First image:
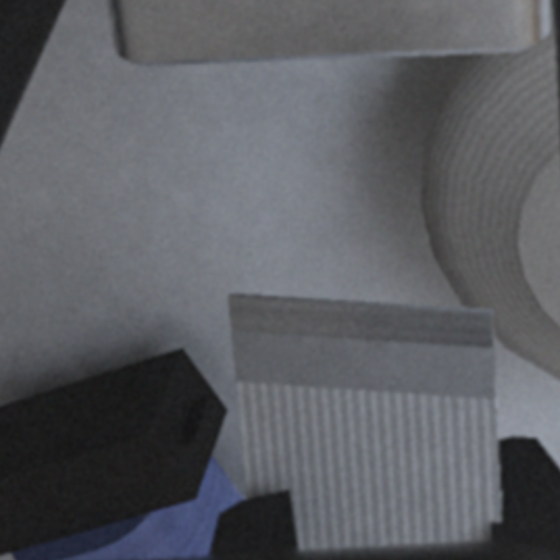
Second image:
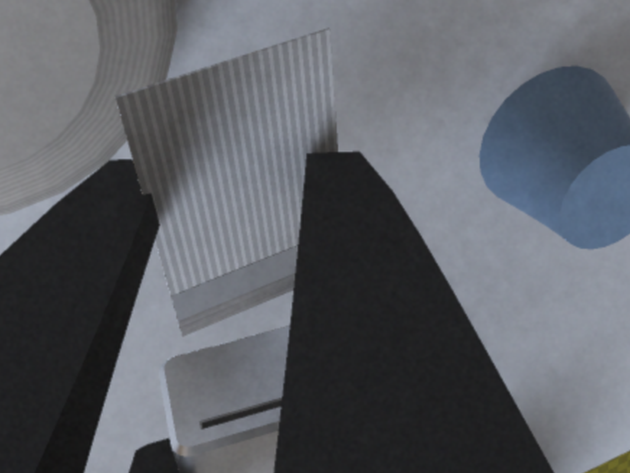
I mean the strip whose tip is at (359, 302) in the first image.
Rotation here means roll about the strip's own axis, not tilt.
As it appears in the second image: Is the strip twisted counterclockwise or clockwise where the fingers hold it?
Counterclockwise
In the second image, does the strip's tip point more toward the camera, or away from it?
Away
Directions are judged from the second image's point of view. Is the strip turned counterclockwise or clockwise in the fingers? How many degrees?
Counterclockwise, 26°
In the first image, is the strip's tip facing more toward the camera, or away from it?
Toward
